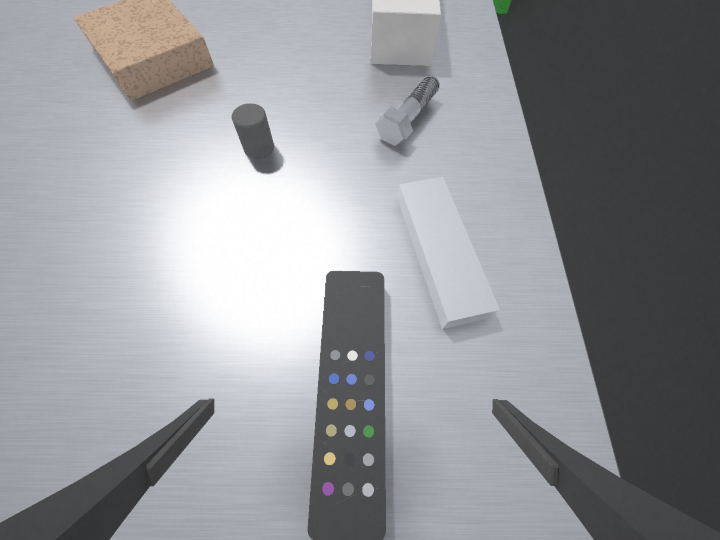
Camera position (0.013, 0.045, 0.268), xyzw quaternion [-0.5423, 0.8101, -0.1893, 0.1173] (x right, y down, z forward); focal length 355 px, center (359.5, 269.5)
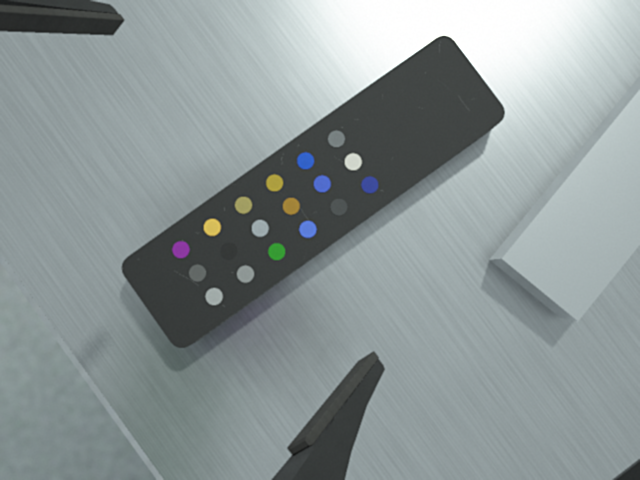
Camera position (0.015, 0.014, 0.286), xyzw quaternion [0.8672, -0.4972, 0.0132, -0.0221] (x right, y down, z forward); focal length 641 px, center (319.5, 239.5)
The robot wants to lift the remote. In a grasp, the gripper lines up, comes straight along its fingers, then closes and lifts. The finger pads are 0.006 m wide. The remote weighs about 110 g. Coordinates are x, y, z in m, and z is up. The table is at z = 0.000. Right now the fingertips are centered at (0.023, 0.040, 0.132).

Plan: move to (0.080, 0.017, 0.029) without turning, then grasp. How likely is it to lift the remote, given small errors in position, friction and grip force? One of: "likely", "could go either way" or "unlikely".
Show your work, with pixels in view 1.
Open fingertips: (283, 323) and (425, 324)
Their height above the table: 0.029 m
Way in: clear.
Between the pads: nothing. They close 0.010 m short of it.
Answer: unlikely

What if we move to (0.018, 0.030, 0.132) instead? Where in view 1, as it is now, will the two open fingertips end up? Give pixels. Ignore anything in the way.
(246, 407) and (523, 407)

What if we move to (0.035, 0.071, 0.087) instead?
(178, 415) and (389, 415)

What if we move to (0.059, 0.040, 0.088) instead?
(230, 344) and (424, 344)

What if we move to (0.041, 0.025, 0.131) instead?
(246, 343) and (500, 344)

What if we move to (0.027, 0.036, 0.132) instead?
(224, 389) and (496, 389)

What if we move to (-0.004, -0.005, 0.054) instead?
(359, 432) and (539, 432)

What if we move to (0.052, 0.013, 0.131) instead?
(268, 307) and (510, 308)
